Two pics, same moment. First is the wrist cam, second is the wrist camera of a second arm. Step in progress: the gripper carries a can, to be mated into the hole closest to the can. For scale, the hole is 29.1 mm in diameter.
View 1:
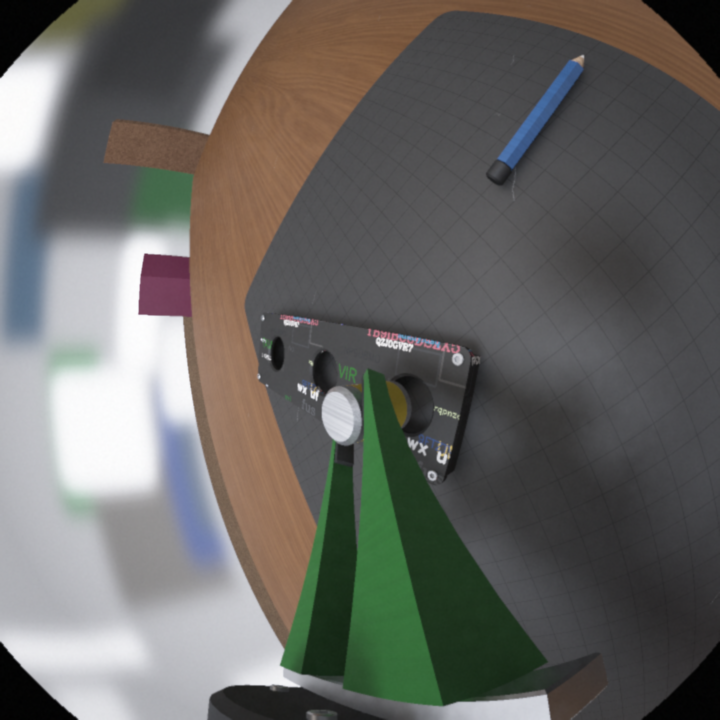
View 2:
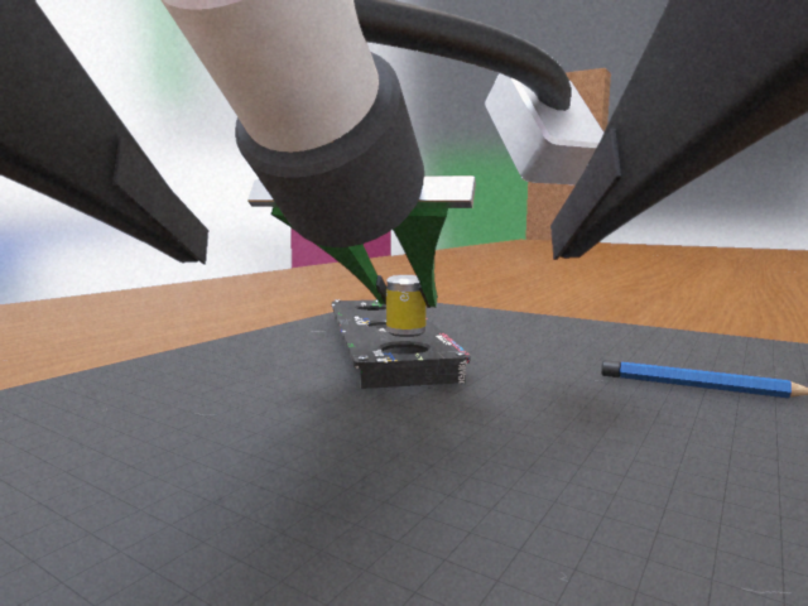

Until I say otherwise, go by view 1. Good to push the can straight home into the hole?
Yes. It's lined up and straight, so slide it straight in.

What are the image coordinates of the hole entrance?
(406,405)

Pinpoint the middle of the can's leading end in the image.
(393,405)

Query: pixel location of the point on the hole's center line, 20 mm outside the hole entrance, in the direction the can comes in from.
(378,411)

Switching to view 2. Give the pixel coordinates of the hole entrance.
(405,347)

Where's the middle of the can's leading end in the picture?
(406,333)

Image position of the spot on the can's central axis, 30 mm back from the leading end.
(406,284)

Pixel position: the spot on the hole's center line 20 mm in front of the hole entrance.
(405,315)

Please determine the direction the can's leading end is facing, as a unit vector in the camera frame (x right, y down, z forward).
[0.00, 0.99, 0.17]

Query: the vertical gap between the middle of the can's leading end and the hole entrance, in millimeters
8.3 mm

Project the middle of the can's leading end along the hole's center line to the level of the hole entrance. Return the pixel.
(406,346)

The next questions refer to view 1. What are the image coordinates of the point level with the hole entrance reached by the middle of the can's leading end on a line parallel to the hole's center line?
(404,403)
